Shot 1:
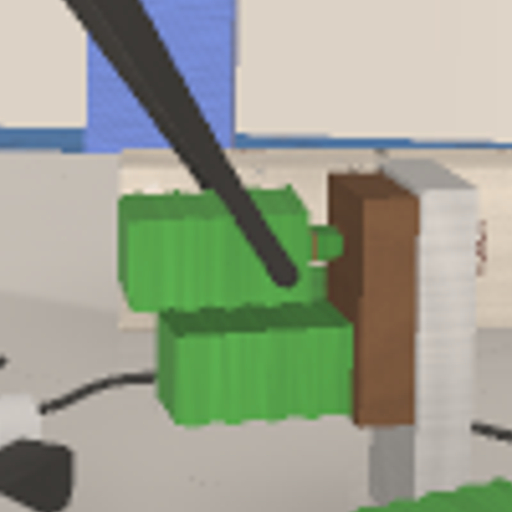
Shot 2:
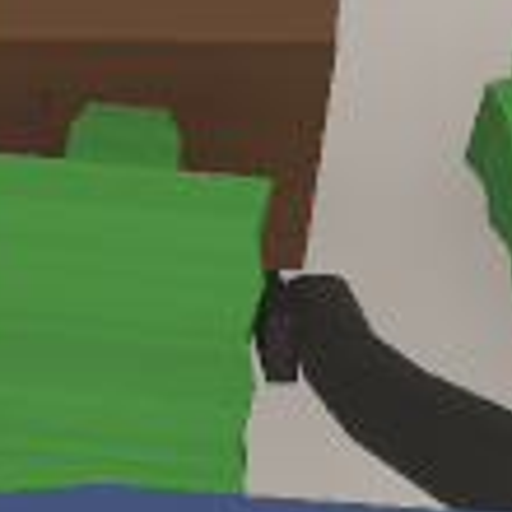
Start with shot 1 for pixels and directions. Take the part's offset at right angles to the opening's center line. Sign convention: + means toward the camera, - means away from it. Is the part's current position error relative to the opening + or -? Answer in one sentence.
The error is +.
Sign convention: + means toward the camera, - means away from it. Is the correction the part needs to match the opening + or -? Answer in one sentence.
The correction is -.
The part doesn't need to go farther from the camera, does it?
Yes, it does.
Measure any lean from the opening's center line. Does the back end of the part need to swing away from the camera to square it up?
No
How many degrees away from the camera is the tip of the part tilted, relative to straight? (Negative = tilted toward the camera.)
-5°
